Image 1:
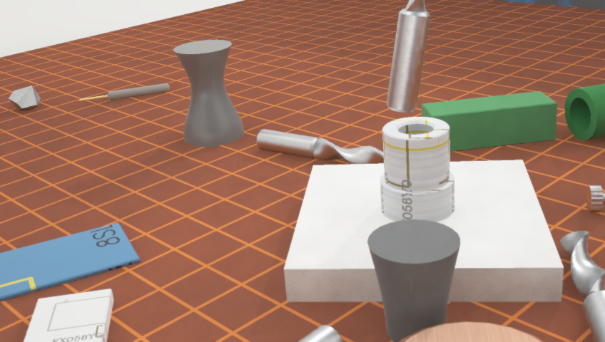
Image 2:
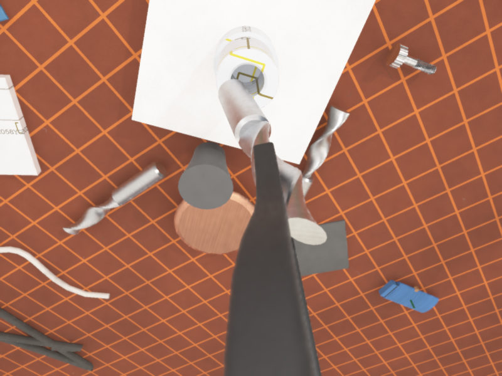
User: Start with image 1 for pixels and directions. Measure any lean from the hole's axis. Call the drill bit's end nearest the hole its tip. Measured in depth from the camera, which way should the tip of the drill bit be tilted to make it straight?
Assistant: Away from the camera

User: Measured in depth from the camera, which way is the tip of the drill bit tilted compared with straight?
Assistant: Toward the camera

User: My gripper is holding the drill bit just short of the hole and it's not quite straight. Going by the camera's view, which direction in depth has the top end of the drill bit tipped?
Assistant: Away from the camera

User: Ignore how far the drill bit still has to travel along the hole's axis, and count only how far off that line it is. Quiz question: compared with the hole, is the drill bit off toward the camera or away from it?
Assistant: Toward it

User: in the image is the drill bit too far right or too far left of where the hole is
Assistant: too far left

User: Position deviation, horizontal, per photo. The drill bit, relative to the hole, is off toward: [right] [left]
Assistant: Left

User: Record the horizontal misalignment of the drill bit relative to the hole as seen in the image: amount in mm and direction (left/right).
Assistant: 5.8 mm left

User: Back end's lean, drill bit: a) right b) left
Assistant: a
